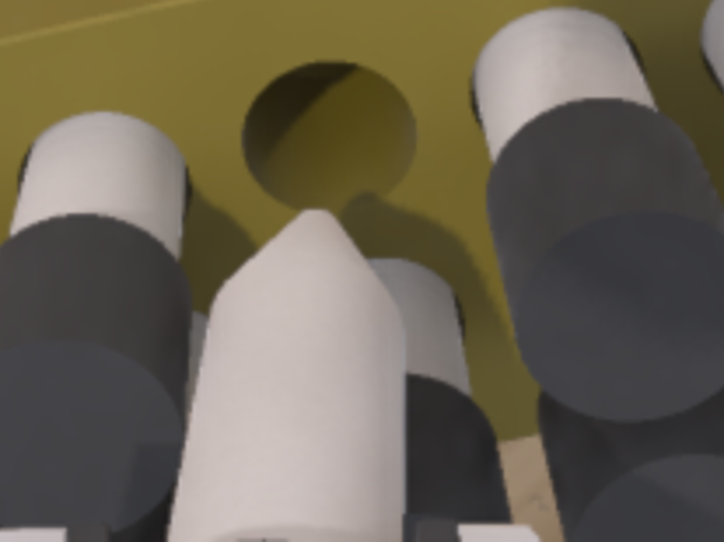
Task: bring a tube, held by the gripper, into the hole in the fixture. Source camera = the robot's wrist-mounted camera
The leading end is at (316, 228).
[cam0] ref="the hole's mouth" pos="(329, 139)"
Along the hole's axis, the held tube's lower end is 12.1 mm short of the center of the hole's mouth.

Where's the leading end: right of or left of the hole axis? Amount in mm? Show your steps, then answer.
Leading end at (316, 228), hole at (329, 139)
Gap along the axis ≈ 12.1 mm
Pushed straight in, it lands at (311, 139)
Its miss has a component of 17.9 px left
Scale that way ≈ 12.14 px/mm
Offset = 17.9 / 12.14 = 1.5 mm
Answer: Left, 1.5 mm

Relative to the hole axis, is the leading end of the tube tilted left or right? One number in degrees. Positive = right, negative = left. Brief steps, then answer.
Leading end at (316, 228)
20 mm back along its center line: (297, 421)
If it were straight, that would be at (326, 421)
The difference has a component of 29.2 px left
At about 15.95 px/mm, that's 29.2 / 15.95 = 1.8 mm
Its rear end leans asin(1.8 / 20) = 5° that way, so its leading end points right
Answer: 5
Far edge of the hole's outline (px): (334, 215)
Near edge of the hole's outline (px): (324, 60)
